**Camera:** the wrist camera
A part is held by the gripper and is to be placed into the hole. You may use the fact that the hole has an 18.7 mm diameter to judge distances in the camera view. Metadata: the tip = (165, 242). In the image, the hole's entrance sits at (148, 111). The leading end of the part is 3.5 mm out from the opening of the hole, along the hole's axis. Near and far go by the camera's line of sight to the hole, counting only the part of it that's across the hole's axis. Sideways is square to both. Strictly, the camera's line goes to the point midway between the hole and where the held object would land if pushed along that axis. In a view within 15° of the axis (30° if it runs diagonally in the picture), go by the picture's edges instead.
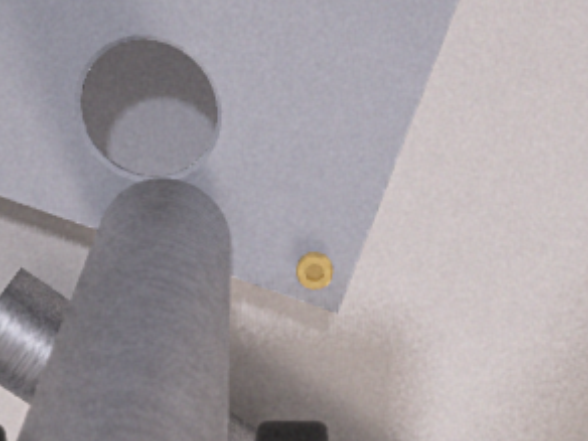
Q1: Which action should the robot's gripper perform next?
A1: Swing the part's rear end 4° left and 4° to the far side, pivoting on its tip. Shift the part 11.0 mm left and 13.8 mm to the near side. Then guide it straight in.
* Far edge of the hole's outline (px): (115, 167)
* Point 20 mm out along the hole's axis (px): (121, 146)
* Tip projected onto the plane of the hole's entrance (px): (168, 235)
